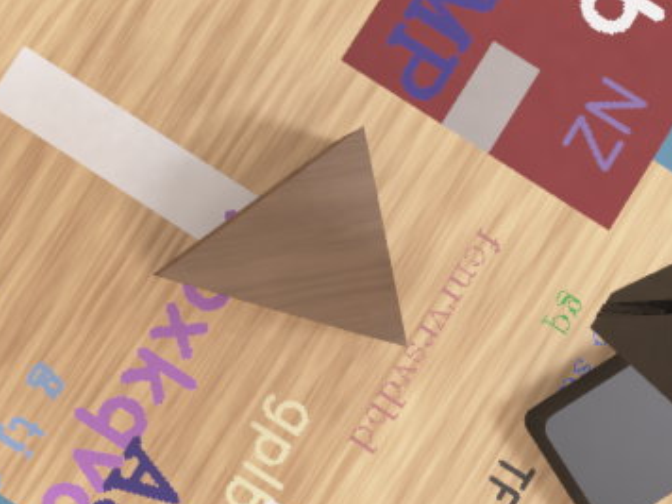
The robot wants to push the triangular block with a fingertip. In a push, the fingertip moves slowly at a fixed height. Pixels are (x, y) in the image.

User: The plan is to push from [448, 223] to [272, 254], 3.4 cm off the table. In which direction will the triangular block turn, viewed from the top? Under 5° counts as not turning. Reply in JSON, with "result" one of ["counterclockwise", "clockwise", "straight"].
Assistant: {"result": "straight"}
